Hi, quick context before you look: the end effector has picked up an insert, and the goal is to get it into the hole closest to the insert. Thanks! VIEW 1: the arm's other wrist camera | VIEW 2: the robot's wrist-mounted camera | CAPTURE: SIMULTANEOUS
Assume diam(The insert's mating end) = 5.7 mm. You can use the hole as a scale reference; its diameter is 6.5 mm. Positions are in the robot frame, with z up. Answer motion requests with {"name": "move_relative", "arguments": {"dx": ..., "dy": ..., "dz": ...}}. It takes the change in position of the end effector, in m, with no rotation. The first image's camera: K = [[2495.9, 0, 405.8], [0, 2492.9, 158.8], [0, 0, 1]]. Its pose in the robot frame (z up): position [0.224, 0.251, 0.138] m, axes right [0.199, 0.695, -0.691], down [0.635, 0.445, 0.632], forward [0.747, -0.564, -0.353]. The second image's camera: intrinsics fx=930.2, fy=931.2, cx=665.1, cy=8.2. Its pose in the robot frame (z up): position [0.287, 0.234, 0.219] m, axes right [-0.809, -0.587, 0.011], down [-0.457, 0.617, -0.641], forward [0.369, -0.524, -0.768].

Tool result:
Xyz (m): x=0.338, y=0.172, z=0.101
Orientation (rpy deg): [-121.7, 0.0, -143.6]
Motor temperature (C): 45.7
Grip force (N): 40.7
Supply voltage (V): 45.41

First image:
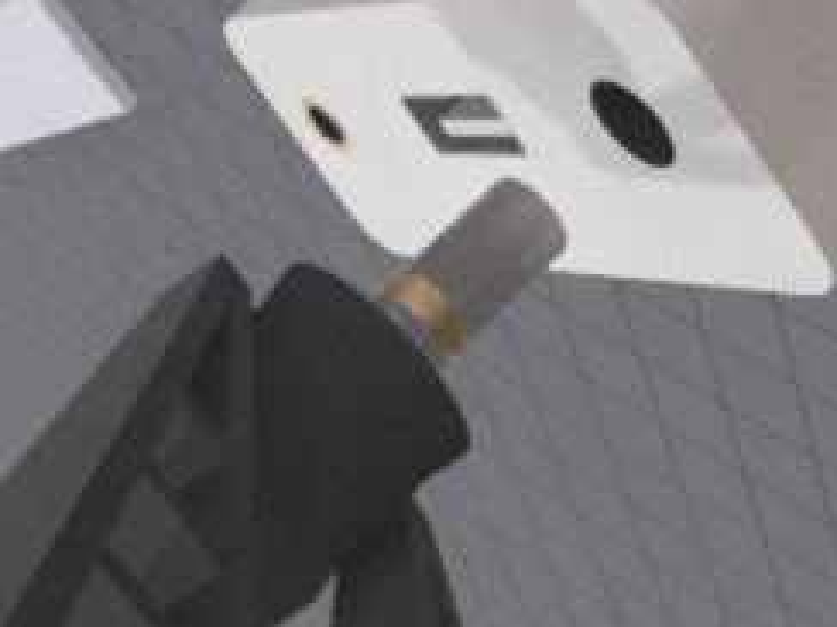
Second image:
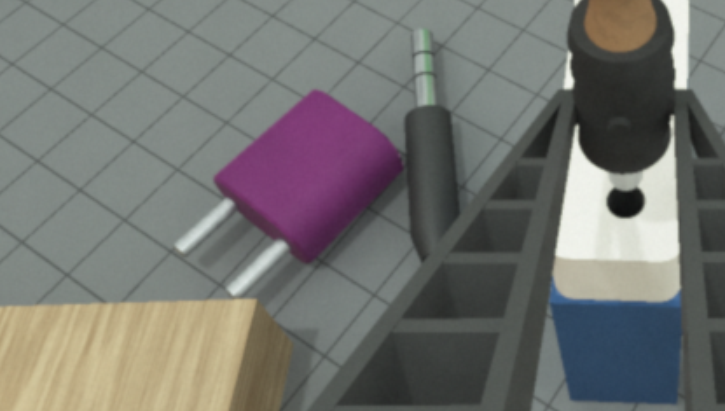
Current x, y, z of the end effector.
x=0.338, y=0.172, z=0.101
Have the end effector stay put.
{"name": "move_relative", "arguments": {"dx": 0.000, "dy": 0.000, "dz": 0.000}}
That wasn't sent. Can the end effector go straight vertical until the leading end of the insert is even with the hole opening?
{"name": "move_relative", "arguments": {"dx": 0.000, "dy": 0.000, "dz": -0.009}}
